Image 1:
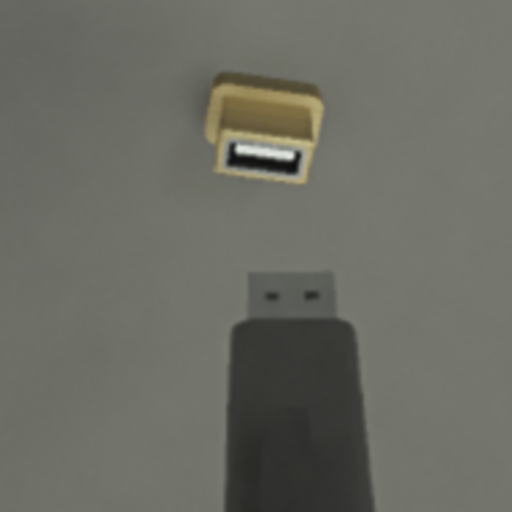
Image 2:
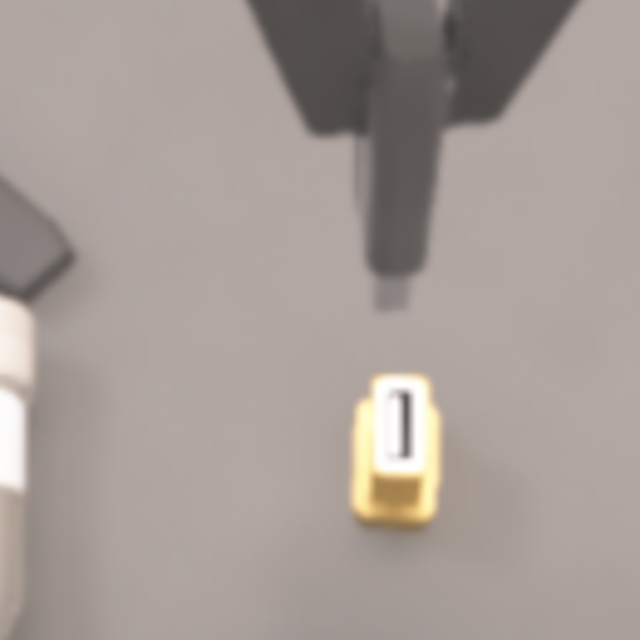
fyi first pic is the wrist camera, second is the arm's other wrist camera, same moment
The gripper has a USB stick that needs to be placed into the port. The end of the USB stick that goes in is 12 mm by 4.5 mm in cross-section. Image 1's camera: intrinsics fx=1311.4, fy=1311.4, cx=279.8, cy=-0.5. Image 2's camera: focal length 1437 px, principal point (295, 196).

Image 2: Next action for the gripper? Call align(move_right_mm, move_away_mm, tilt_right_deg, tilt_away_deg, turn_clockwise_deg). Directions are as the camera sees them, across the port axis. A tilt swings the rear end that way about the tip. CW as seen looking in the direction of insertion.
align(4.4, -2.7, 0, 0, 10)

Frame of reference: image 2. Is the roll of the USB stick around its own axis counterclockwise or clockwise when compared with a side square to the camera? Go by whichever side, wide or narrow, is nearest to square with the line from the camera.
Counterclockwise

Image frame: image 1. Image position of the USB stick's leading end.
(291, 284)

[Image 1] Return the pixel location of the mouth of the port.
(264, 158)

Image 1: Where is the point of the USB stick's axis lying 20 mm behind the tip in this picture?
(294, 380)

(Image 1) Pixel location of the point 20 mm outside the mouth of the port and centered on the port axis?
(264, 225)

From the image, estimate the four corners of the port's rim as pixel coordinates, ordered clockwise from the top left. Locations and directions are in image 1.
(229, 141), (302, 151), (297, 175), (225, 166)

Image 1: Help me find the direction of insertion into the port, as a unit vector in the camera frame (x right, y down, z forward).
[-0.01, -0.40, 0.92]

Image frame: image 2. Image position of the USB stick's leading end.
(384, 271)

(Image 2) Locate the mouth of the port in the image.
(400, 424)

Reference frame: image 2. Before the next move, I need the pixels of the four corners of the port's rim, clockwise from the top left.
(385, 386), (416, 388), (415, 463), (382, 461)

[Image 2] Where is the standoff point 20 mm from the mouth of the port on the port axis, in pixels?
(407, 364)

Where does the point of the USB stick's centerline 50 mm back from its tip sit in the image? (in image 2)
(407, 16)

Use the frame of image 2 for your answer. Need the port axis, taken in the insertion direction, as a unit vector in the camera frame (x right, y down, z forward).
[0.01, 0.55, 0.84]

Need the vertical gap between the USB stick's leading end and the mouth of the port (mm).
40.0 mm

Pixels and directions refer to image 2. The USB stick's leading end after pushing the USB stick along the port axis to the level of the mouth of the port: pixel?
(373, 404)

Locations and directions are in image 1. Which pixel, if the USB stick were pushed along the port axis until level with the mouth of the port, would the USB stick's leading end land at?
(285, 139)

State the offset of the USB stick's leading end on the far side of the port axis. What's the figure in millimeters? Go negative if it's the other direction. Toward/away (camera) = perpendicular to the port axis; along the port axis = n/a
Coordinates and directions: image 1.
-3.6

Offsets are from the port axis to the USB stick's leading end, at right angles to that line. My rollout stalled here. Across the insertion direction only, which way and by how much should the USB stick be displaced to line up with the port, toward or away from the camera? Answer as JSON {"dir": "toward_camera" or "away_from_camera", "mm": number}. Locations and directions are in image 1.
{"dir": "away_from_camera", "mm": 3.6}
